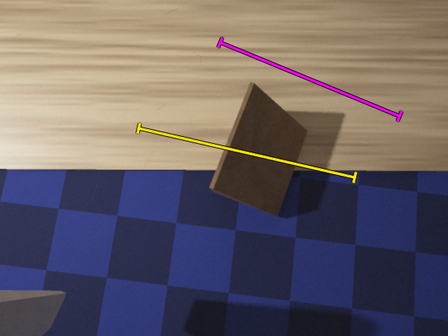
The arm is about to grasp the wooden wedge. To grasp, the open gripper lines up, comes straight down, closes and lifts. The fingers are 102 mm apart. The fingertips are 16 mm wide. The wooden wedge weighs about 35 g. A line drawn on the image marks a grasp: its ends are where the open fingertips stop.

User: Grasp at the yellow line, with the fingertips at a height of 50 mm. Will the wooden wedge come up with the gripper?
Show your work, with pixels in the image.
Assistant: Open fingertips: (138, 128) and (354, 177)
Way in: clear.
Between the pads: nothing. They close 4 mm short of it.
Answer: No
